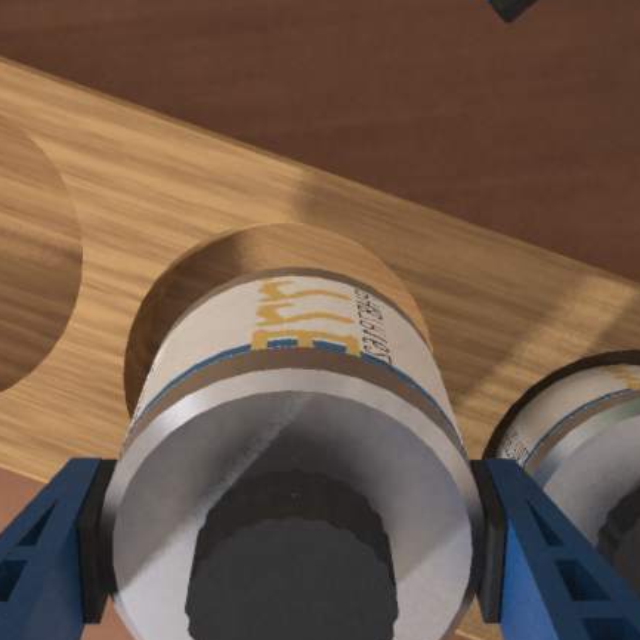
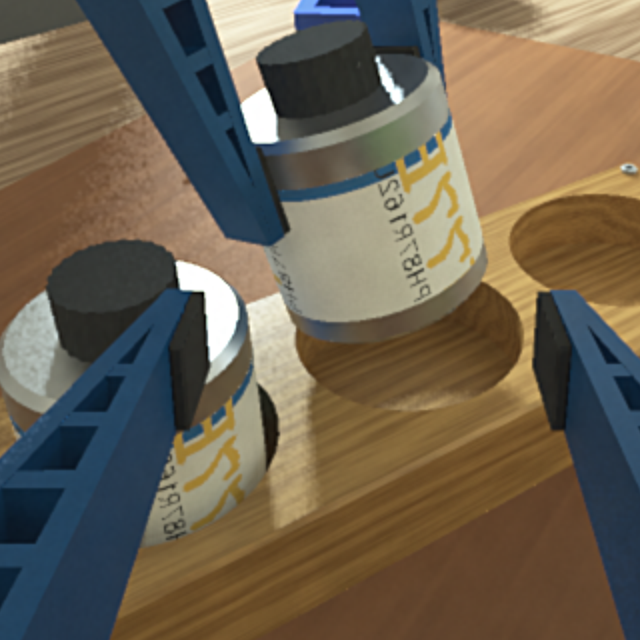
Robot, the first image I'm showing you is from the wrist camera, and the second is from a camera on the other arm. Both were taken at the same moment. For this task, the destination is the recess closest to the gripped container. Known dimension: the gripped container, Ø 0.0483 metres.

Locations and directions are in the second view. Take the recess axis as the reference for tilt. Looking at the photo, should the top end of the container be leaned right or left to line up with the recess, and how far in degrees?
Right, 14°
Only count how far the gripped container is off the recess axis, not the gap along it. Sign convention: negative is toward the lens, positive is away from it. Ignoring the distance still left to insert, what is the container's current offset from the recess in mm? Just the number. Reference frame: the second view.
-2.0
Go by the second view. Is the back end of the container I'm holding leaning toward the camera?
No.
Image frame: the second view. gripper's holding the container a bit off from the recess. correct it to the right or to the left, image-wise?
to the right
